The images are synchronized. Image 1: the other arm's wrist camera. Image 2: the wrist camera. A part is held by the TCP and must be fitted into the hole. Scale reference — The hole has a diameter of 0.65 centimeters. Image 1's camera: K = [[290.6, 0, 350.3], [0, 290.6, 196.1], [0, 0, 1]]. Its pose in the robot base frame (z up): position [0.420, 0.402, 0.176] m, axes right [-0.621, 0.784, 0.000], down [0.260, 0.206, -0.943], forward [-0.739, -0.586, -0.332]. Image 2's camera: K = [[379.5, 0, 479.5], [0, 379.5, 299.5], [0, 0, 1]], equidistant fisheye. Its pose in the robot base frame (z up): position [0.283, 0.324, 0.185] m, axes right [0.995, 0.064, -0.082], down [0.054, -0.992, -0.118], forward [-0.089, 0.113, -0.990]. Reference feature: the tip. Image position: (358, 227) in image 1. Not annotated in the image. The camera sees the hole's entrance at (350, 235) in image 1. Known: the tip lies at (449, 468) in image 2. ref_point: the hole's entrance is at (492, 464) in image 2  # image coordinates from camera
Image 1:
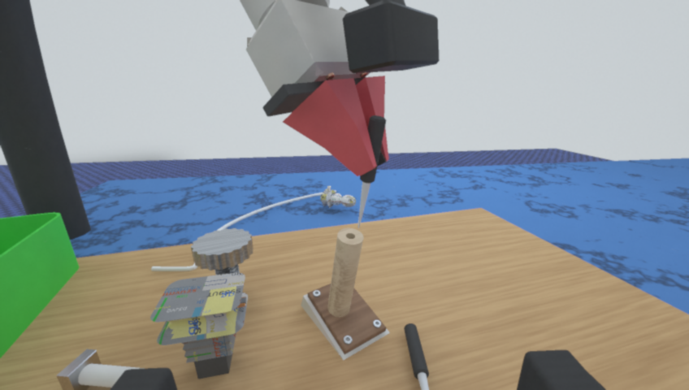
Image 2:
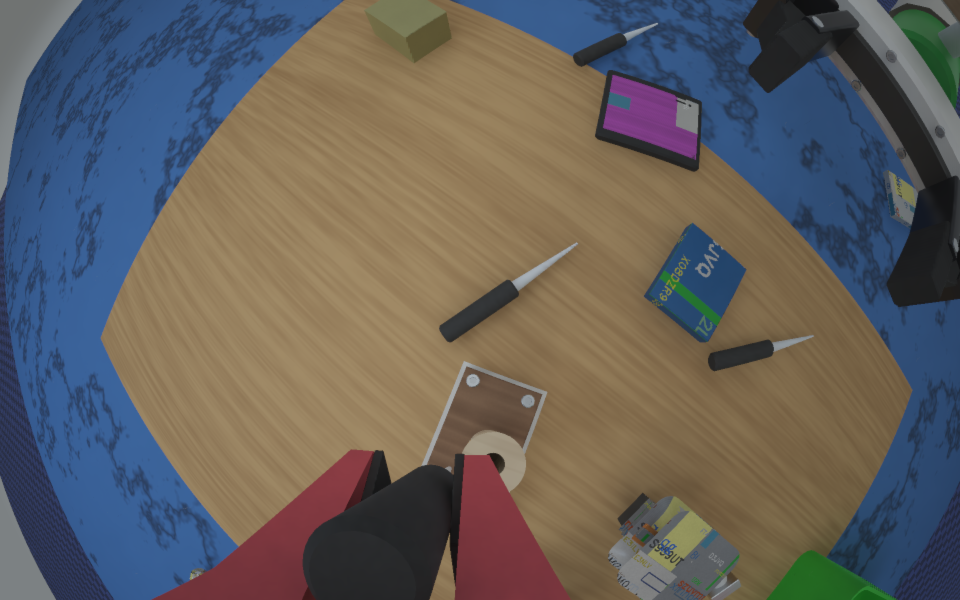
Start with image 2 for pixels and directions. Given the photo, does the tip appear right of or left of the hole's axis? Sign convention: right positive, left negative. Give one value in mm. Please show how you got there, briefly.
Tip at (449, 468), hole at (492, 464)
Gap along the axis ≈ 0.1 mm
Pushed straight in, it lands at (449, 468)
Its miss has a component of 43.6 px left
Scale that way ≈ 3.72 px/mm
Offset = 43.6 / 3.72 = 11.7 mm
Final answer: -11.7
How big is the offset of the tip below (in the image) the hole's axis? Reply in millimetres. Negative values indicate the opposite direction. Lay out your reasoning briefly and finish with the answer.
Tip at (449, 468), hole at (492, 464)
Gap along the axis ≈ 0.1 mm
Pushed straight in, it lands at (449, 468)
Its miss has a component of 4.2 px down in the image
Scale that way ≈ 3.58 px/mm
Offset = 4.2 / 3.58 = 1.2 mm
Final answer: +1.2
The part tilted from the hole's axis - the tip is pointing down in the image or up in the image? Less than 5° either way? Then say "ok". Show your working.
Tip at (449, 468)
50 mm back along its center line: (421, 504)
If it were straight, that would be at (421, 504)
The difference has a component of 0.0 px up in the image
At about 6.6 px/mm, that's 0.0 / 6.6 = 0.0 mm
Its rear end leans asin(0.0 / 50) = 0° that way
Final answer: ok
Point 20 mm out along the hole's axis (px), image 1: (354, 211)
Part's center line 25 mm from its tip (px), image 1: (363, 197)
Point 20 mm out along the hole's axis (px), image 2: (496, 473)
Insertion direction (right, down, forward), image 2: [0.00, 0.33, 0.94]
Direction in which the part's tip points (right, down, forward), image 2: [0.00, 0.33, 0.94]
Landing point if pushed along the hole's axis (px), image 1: (358, 227)
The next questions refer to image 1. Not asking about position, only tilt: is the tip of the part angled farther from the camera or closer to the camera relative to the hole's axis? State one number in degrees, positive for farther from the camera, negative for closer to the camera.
0
